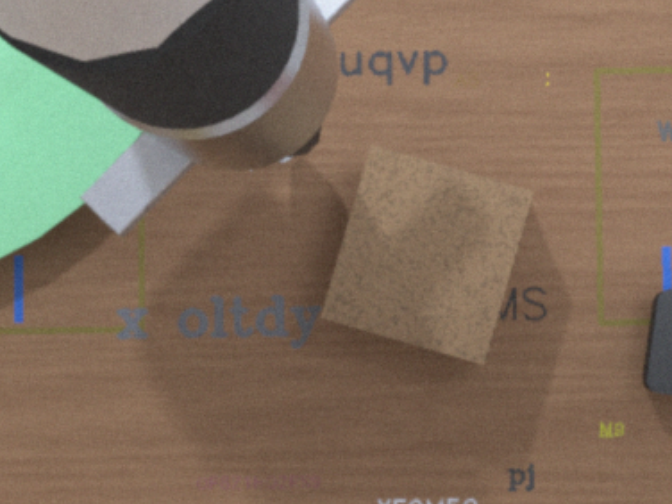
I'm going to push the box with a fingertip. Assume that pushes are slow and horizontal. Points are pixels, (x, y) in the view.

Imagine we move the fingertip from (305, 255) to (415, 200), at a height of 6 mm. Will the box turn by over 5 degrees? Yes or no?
Yes
